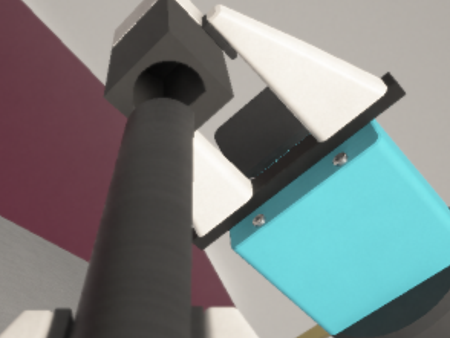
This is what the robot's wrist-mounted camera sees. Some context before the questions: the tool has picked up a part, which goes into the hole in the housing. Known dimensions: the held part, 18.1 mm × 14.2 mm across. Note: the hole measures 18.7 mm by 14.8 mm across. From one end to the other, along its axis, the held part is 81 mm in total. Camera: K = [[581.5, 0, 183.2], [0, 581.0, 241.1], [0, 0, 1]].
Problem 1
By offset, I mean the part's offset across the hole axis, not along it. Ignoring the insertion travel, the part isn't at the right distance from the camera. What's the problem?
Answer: It's too far from the camera.
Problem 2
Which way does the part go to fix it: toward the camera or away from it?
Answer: Toward the camera, 2 mm.
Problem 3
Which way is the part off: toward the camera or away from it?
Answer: Away from the camera, 2 mm.
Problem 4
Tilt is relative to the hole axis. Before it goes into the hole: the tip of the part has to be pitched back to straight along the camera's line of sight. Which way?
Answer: Toward the lens
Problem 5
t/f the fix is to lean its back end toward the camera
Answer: false
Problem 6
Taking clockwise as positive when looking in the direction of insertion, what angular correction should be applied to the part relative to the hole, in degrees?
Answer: 29°
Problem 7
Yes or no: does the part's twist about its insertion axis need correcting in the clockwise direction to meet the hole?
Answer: Yes
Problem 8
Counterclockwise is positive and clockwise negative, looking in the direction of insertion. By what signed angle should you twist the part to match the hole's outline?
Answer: -29°
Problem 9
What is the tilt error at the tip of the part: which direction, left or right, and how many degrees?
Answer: Right, 3°
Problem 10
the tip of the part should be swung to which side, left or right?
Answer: left
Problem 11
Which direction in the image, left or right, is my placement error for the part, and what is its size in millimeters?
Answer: Left, 2 mm
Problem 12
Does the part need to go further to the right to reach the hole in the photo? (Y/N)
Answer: Y
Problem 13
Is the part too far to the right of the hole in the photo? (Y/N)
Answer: N
